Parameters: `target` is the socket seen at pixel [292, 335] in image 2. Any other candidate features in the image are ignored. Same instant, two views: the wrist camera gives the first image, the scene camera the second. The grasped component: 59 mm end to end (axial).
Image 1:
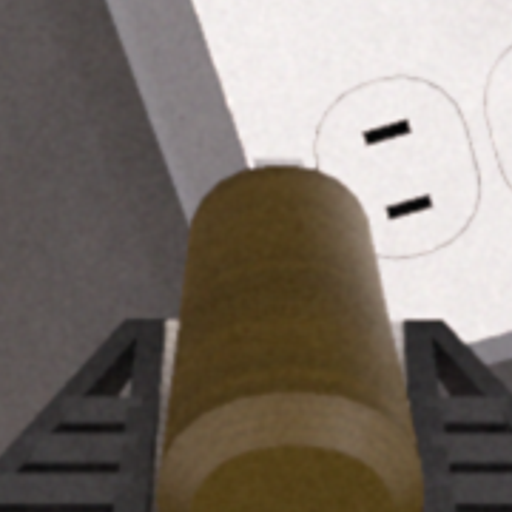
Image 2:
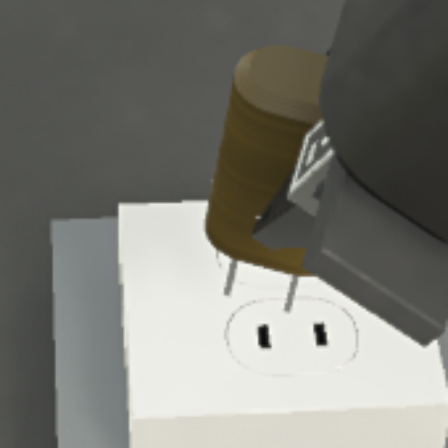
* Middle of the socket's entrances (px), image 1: [398, 170]
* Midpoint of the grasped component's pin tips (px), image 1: [277, 208]
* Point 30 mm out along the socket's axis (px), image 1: [422, 242]
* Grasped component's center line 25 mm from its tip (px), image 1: [281, 318]
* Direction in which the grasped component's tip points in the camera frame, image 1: [-0.02, -0.42, 0.91]
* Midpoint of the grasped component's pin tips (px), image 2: [259, 295]
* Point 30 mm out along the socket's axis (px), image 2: [299, 239]
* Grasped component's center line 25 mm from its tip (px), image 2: [280, 207]
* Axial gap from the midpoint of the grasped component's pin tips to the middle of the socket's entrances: 30.2 mm
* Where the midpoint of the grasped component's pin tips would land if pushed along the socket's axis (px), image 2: [254, 392]
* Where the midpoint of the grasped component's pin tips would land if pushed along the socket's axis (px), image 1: [279, 140]
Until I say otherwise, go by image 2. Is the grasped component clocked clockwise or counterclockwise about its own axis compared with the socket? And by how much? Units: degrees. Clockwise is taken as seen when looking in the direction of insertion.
18 deg clockwise
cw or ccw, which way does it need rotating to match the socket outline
ccw
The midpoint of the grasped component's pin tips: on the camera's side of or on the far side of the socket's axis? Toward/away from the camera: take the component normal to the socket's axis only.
Camera's side
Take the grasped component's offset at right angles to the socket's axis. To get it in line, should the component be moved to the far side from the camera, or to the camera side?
To the far side from the camera, 17.4 mm.
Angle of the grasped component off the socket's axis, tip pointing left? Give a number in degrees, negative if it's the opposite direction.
7
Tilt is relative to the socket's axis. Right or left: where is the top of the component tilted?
right
